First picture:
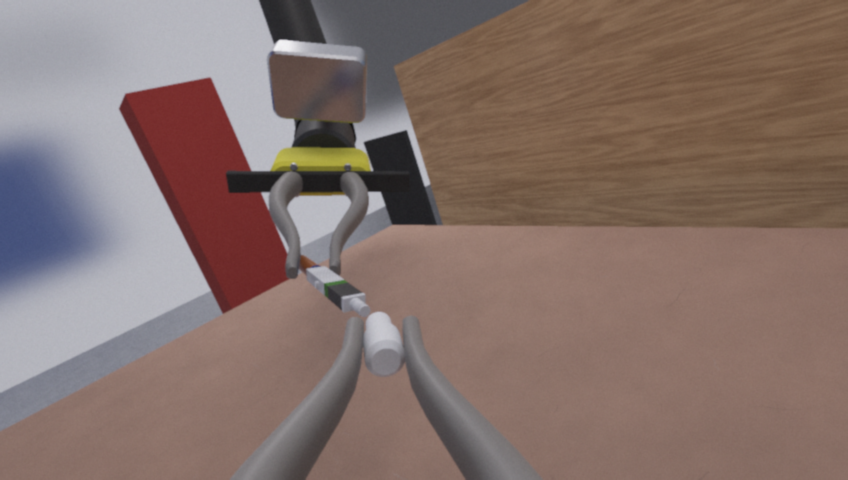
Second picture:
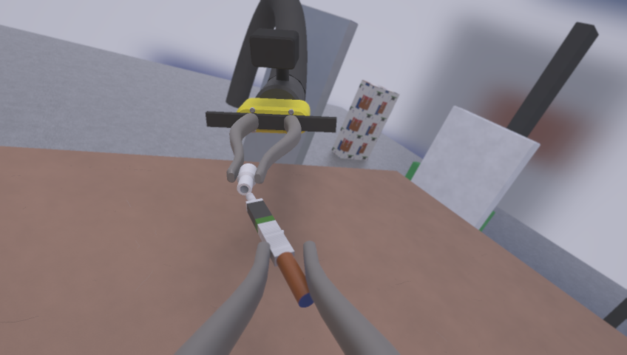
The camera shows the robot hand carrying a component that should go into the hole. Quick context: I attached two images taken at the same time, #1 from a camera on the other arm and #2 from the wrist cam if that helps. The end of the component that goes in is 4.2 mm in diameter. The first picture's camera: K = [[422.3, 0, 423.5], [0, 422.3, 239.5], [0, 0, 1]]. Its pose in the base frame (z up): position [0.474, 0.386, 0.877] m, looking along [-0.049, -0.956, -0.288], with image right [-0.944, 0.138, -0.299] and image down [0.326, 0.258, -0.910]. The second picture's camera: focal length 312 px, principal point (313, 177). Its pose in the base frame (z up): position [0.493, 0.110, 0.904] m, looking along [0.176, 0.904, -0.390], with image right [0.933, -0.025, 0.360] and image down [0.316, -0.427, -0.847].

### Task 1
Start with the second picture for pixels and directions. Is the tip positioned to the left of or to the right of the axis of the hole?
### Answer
Right
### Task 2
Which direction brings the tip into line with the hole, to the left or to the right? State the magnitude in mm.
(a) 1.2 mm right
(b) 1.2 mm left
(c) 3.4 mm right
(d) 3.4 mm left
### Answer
d
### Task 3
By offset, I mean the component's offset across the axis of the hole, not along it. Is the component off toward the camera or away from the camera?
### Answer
toward the camera
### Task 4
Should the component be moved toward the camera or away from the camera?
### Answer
away from the camera
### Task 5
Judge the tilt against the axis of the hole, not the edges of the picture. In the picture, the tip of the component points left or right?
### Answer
left
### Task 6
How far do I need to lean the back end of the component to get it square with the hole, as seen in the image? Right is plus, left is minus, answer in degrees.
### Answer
-21°
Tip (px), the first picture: (365, 311)
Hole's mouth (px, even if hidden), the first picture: (378, 323)
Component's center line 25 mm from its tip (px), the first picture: (337, 290)
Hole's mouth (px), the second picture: (244, 189)
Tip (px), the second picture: (249, 195)
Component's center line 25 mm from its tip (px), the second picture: (264, 222)
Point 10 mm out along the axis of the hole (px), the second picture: (241, 198)
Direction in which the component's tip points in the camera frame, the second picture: [-0.43, -0.44, 0.79]
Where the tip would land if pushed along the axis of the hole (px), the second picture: (251, 188)
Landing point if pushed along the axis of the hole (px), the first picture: (366, 321)
